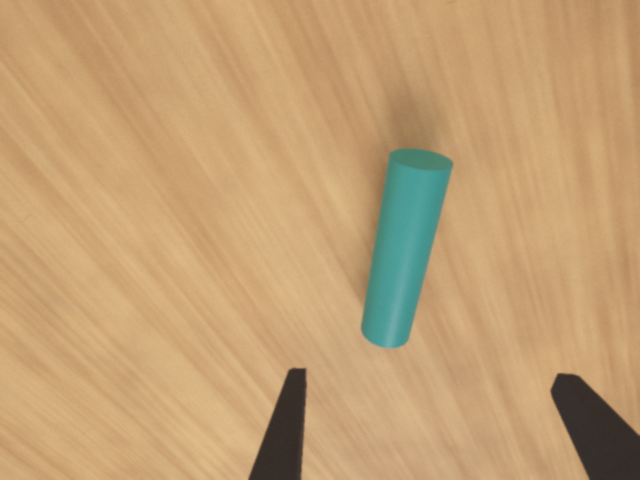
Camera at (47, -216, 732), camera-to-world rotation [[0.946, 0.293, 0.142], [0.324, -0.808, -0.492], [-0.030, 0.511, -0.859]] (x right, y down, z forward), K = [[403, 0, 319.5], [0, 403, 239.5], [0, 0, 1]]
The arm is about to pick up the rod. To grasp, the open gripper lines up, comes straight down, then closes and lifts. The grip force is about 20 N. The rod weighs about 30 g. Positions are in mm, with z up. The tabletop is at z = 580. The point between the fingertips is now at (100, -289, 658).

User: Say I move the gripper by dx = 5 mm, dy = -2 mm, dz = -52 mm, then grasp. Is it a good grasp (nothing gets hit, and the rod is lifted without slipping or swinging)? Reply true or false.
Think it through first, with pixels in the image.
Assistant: Open fingertips: (325, 274) and (497, 276)
Their height above the table: 26 mm
Way in: clear.
Between the pads: nothing. They close 3 mm short of it.
Answer: false
